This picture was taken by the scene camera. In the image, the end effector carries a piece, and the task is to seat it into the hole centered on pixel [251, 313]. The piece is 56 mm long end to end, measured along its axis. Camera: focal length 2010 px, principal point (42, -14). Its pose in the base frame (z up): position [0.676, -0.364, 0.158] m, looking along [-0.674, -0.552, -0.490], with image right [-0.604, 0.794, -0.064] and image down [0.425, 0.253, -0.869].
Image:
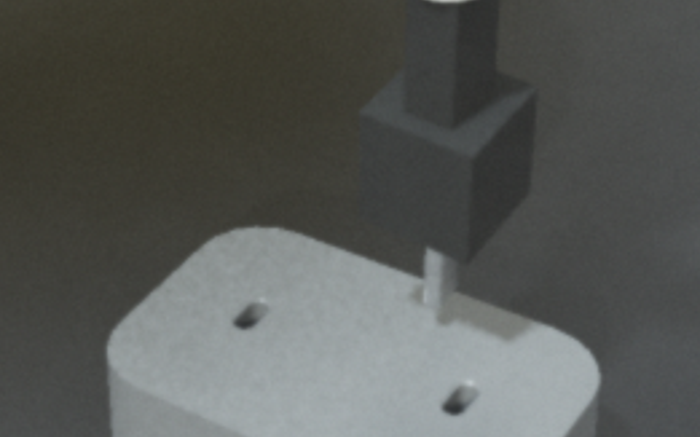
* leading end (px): (440, 295)
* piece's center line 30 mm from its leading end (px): (450, 77)
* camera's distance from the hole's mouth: 22.6 cm
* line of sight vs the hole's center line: 51.2°
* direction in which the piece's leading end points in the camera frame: [0.08, 0.81, 0.58]
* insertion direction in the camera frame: [0.06, 0.87, 0.49]
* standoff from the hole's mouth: 4 mm
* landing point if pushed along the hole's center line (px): (439, 322)
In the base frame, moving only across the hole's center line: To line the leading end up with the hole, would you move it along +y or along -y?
-y
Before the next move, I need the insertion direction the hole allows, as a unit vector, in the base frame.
[0.00, 0.00, -1.00]
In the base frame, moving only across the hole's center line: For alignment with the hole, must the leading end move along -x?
no
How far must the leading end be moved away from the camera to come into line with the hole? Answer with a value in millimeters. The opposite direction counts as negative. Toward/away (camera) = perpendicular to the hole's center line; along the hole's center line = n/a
0
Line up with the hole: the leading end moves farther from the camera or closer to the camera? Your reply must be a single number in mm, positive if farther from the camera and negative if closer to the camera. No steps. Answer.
0
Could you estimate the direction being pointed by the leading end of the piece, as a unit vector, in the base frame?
[-0.10, -0.05, -0.99]
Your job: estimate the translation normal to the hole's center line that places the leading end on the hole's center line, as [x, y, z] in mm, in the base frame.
[9.7, -17.9, 0.0]
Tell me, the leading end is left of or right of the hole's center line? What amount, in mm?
right, 20 mm
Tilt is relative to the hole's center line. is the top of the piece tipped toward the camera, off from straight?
yes
